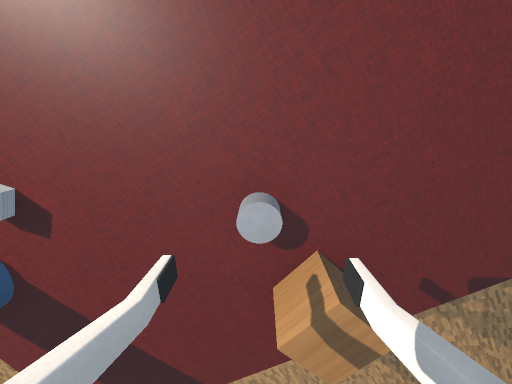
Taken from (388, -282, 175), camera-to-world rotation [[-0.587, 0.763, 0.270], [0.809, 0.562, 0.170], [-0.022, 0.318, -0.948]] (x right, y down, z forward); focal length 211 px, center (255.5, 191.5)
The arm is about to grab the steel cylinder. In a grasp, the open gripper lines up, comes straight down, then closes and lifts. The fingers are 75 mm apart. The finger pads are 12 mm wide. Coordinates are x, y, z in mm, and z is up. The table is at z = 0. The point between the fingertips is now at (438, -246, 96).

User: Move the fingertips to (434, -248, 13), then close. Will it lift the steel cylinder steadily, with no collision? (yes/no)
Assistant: no

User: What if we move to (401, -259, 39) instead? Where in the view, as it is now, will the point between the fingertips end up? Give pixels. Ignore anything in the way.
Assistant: (278, 161)

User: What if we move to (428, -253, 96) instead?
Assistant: (260, 242)

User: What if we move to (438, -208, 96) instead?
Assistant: (323, 307)

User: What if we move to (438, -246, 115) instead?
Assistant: (260, 301)
